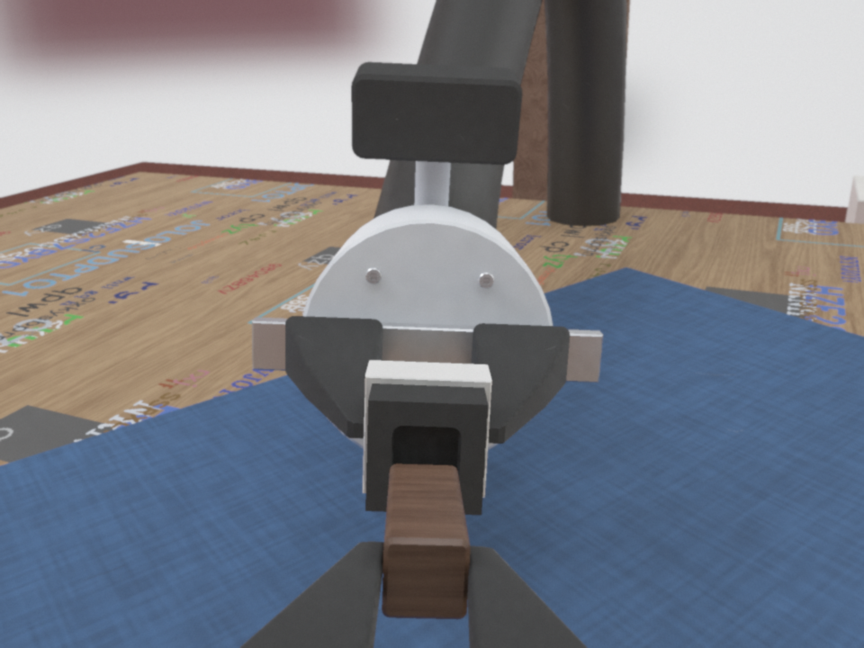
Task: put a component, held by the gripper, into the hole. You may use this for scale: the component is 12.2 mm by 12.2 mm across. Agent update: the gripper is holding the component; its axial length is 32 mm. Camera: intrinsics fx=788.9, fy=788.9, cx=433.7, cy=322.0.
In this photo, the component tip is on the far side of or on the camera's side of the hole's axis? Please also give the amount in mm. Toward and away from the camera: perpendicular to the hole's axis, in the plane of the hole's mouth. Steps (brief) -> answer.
Leading end at (422, 495), hole at (425, 458)
Gap along the axis ≈ 17.2 mm
Pushed straight in, it lands at (423, 458)
Its miss has a component of 0.4 px towards the camera
Scale that way ≈ 4.62 px/mm
Offset = 0.4 / 4.62 = 0.1 mm
Final answer: camera's side, 0.1 mm
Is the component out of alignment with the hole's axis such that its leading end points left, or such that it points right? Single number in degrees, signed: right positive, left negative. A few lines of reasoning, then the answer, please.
Leading end at (422, 495)
30 mm back along its center line: (425, 574)
If it were straight, that would be at (420, 587)
The difference has a component of 4.5 px right
At about 6.95 px/mm, that's 4.5 / 6.95 = 0.6 mm
Its back end leans asin(0.6 / 30) = 1° that way, so its leading end points left
Final answer: -1
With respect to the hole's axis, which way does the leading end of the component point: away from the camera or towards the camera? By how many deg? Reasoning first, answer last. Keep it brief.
If it were straight, the component would be seen about 25° from end-on
It's seen about 21° from end-on
Its back end leans 25 - 21 = 4° towards the camera, so its leading end points away from the camera
Final answer: away, 4°
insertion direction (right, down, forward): [-0.01, -0.23, 0.97]
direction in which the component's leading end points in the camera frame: [-0.03, -0.16, 0.99]
